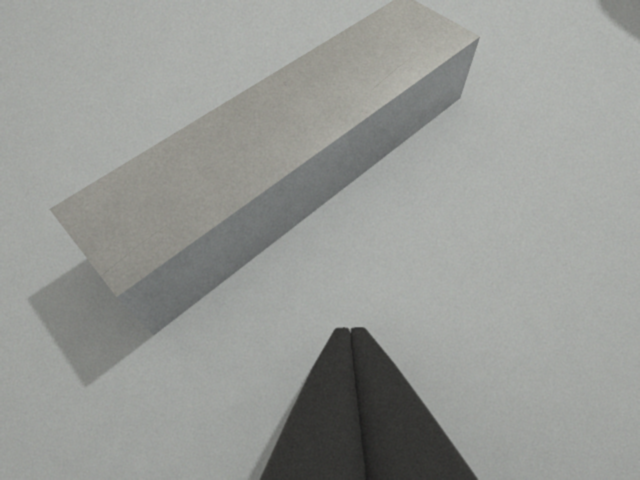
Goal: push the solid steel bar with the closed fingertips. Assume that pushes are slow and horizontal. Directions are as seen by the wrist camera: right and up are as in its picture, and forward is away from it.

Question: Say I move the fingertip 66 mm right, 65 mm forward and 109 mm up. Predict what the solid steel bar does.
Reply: It slides along with almost no turn.

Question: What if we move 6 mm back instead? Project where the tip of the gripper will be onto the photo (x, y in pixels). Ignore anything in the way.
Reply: (351, 346)

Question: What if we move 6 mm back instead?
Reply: (351, 346)

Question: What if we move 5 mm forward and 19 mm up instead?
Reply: (348, 264)

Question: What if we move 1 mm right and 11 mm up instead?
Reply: (353, 298)
